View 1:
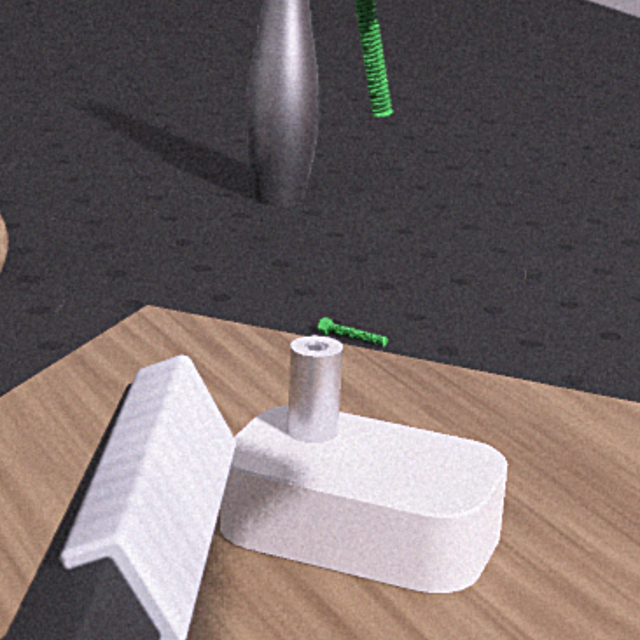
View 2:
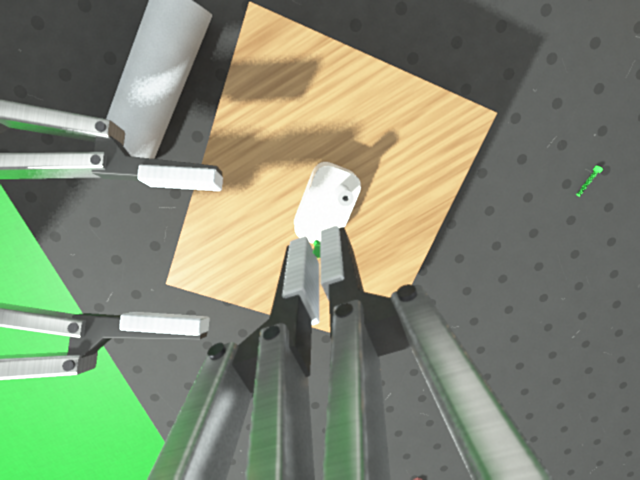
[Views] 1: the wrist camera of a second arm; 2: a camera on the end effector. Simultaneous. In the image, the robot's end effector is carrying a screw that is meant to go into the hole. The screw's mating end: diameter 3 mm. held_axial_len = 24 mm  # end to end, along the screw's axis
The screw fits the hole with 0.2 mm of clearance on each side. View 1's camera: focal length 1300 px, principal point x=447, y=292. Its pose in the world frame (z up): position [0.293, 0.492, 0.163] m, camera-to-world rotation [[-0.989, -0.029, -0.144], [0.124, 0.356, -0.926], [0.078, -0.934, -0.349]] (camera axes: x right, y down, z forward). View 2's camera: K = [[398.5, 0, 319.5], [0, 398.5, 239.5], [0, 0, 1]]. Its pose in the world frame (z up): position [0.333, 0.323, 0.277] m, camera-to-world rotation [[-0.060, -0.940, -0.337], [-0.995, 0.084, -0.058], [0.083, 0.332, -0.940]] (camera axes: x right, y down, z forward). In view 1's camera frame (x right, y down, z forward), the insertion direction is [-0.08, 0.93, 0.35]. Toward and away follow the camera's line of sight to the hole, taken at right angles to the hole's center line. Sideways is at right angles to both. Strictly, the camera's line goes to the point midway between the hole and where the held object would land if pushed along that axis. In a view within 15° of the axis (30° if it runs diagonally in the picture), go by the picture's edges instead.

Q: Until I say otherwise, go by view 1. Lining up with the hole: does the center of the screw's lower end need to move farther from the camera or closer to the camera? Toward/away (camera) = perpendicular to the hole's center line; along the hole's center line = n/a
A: Farther

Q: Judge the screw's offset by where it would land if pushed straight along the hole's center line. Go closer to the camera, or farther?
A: Farther.

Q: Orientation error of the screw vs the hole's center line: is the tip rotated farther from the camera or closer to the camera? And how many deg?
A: Farther, 1°

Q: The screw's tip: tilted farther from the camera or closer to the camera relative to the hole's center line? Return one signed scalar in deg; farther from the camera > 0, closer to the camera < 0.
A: 1

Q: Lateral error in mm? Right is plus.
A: 8 mm

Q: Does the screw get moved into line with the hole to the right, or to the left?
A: left

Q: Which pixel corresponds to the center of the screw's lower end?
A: x=382, y=114

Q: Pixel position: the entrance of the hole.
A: x=316, y=346

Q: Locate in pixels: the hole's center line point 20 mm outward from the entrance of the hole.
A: x=322, y=230

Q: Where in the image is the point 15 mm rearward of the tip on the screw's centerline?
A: x=365, y=6

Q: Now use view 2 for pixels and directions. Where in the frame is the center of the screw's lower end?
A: x=316, y=242

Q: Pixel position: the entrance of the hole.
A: x=345, y=198

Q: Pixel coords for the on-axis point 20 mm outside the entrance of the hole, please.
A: x=352, y=208

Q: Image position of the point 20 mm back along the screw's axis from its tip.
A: x=319, y=250

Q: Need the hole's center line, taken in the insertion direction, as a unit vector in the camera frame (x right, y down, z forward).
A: [-0.08, -0.33, 0.94]

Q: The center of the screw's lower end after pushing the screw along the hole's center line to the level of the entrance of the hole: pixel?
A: x=310, y=214

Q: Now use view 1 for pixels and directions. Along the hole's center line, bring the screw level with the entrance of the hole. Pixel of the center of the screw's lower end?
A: x=364, y=395

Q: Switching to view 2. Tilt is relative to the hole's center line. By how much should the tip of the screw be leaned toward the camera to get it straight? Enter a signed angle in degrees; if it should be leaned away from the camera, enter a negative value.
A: 12°

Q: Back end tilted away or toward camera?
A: toward
